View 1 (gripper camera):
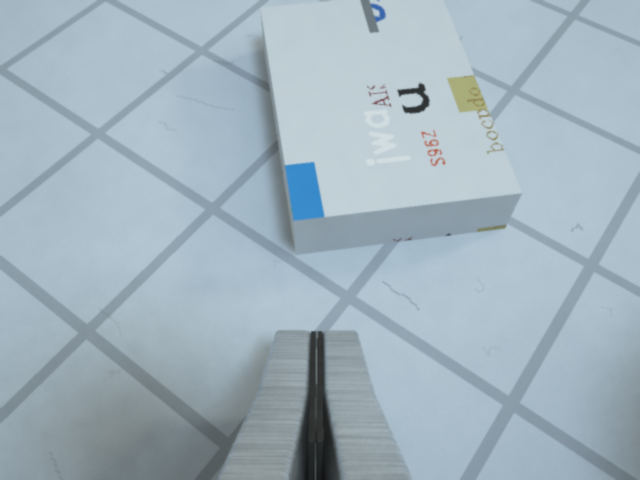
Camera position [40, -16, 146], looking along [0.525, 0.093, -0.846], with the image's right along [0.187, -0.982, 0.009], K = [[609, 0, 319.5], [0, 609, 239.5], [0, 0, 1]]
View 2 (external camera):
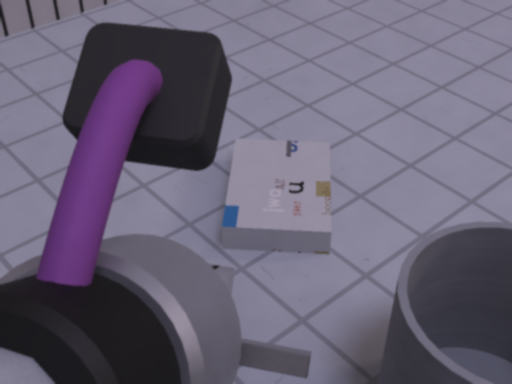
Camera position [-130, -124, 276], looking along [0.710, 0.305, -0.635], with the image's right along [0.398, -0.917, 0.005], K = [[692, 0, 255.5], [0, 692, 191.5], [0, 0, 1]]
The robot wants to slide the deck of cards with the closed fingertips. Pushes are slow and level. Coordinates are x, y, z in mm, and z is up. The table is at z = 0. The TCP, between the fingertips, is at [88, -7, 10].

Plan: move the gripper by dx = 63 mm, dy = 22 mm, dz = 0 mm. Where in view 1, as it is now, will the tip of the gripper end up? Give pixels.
[284, 154]

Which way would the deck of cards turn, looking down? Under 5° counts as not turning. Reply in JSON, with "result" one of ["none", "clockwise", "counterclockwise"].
{"result": "clockwise"}

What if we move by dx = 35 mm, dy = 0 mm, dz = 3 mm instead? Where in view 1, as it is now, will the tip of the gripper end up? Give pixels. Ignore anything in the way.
[341, 242]

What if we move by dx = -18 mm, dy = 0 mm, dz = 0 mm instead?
[300, 454]
